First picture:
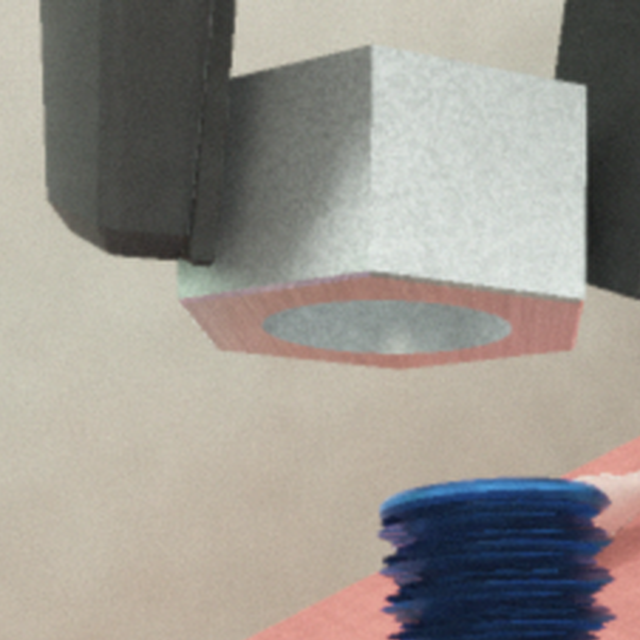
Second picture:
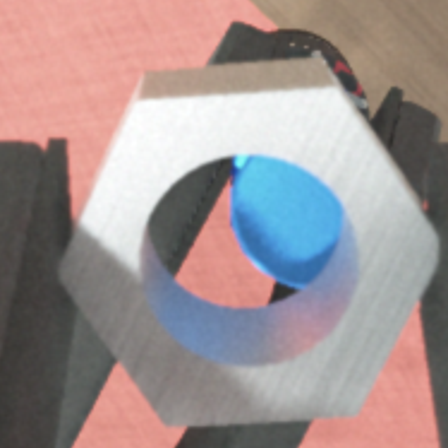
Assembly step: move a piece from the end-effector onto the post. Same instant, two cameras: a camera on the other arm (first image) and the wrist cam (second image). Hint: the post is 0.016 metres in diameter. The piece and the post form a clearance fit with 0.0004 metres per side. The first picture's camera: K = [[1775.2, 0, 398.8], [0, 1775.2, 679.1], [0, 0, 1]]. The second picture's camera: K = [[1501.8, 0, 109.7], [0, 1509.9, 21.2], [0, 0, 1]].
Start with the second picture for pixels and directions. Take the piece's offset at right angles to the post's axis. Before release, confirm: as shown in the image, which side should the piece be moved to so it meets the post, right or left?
Right
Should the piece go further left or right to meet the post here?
right
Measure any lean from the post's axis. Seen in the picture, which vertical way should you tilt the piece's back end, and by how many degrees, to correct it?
Up, 4°
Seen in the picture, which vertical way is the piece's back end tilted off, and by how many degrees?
Down, 4°
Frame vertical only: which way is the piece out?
Toward the top
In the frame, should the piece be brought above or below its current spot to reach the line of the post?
Below
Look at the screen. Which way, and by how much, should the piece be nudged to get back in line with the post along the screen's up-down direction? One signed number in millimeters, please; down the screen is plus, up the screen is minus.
+1.8 mm
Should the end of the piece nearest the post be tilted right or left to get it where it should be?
right
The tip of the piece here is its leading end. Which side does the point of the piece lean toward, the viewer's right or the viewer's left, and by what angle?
The viewer's left, 2°
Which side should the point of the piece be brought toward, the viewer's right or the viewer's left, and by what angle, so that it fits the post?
The viewer's right, 2°
